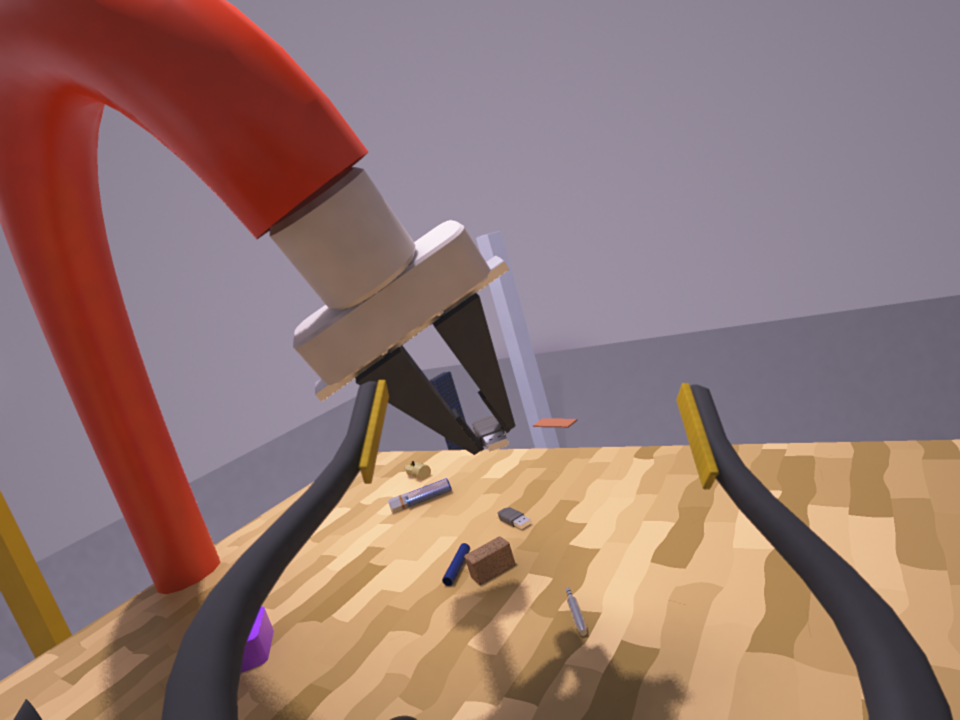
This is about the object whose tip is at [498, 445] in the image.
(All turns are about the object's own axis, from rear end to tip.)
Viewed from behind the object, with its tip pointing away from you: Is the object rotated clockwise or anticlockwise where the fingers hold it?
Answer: Anticlockwise
